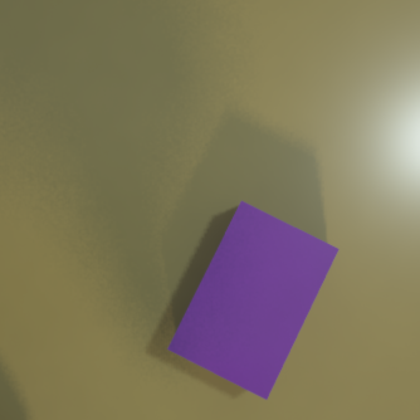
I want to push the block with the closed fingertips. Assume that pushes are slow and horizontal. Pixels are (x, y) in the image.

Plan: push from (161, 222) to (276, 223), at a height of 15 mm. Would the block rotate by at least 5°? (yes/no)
yes
